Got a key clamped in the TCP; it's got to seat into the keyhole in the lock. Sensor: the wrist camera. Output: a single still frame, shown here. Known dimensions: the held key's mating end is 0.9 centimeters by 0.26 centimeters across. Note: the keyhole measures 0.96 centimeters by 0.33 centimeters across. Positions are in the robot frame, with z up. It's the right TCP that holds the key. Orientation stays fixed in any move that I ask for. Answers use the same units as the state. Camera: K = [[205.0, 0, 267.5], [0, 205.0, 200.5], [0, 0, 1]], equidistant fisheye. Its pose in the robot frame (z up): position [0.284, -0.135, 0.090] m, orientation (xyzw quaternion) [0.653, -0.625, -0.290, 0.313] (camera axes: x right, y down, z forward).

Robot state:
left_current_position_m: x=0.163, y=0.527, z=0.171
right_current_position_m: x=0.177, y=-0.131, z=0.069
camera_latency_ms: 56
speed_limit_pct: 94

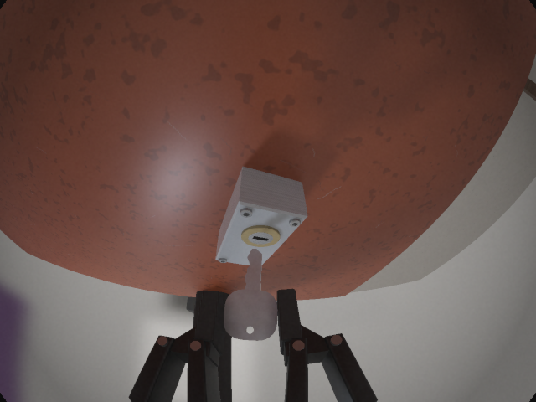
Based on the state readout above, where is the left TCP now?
x=0.163, y=0.527, z=0.171
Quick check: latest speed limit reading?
94%
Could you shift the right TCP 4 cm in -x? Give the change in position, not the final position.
x=-0.040, y=0.000, z=0.000
